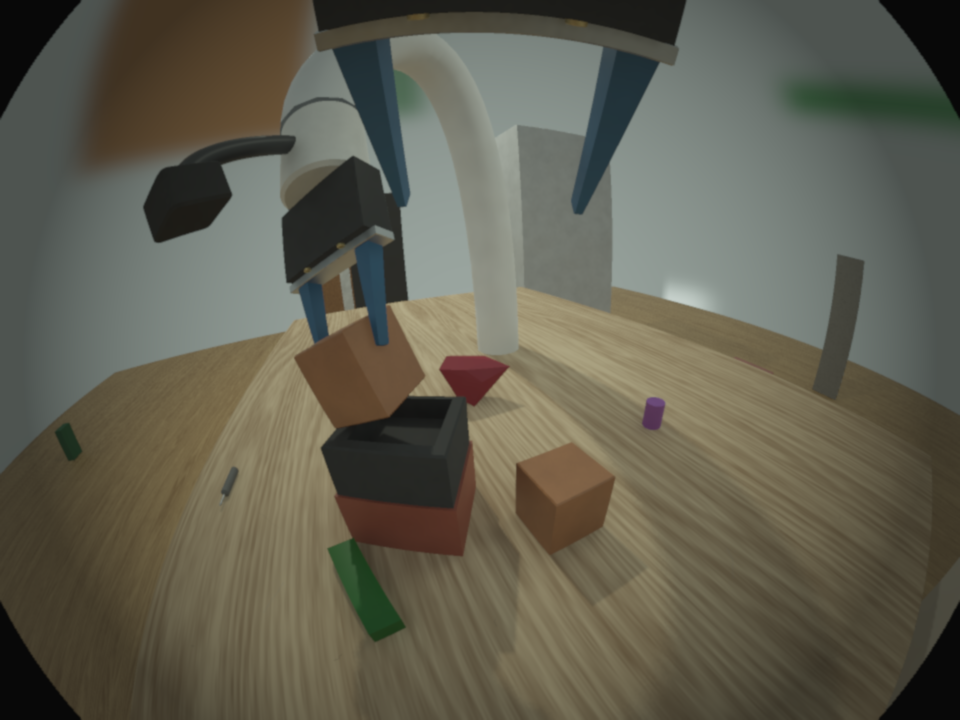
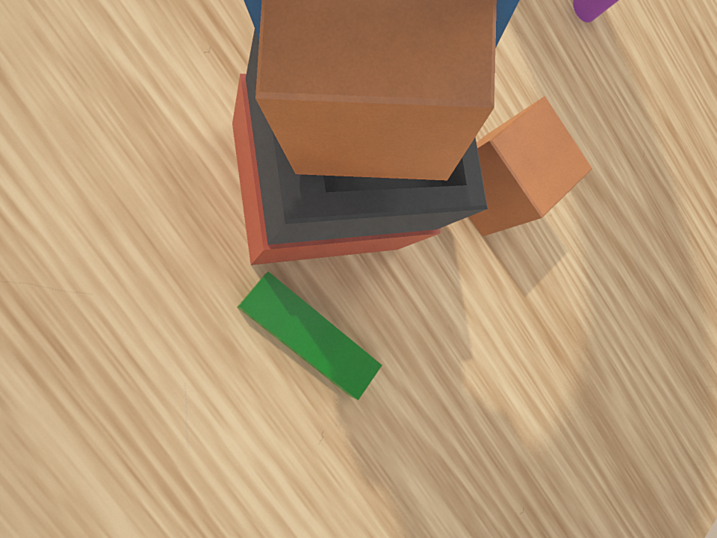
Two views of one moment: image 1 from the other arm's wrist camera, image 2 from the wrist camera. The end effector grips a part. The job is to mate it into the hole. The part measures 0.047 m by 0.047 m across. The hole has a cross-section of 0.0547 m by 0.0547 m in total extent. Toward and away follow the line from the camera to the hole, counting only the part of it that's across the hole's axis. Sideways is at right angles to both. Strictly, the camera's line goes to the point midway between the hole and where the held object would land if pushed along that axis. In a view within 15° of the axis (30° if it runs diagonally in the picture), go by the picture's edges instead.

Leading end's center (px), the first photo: x=380, y=403
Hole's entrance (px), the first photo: x=402, y=418
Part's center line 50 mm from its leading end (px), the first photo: x=341, y=331
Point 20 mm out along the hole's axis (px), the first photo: x=397, y=390
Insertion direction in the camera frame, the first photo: [0.05, 0.93, 0.36]
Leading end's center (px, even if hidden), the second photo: x=374, y=105
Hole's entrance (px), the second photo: x=389, y=112
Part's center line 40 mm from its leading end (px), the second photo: x=377, y=23
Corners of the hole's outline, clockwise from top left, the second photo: x=302, y=32, x=443, y=44, x=466, y=185, x=325, y=192
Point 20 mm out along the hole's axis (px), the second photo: x=415, y=83
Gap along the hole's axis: 12.5 mm
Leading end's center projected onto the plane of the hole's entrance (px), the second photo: x=360, y=122
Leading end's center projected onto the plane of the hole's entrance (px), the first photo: x=384, y=420
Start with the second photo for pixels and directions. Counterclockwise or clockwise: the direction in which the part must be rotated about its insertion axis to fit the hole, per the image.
counterclockwise
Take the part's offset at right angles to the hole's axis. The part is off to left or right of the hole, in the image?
Left
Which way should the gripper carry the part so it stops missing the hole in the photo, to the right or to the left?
It should carry it to the right.
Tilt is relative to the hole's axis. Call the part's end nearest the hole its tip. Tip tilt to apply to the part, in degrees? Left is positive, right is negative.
+14.8°
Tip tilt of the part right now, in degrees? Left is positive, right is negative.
-14.8°
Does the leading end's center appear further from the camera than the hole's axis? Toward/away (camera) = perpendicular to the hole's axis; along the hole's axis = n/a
No
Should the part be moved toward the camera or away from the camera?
away from the camera
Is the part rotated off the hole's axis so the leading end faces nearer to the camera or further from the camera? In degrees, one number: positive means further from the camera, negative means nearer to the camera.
14.8
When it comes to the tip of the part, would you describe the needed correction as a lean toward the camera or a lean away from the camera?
Toward
